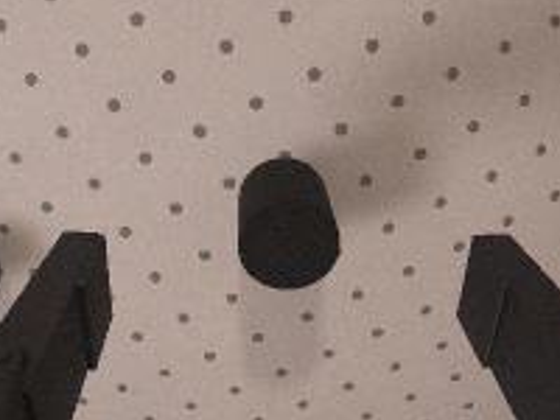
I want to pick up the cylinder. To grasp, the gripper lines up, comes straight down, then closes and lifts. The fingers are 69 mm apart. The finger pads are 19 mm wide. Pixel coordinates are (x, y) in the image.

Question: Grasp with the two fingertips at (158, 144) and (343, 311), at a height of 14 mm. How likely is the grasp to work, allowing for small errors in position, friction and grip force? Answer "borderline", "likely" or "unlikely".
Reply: likely
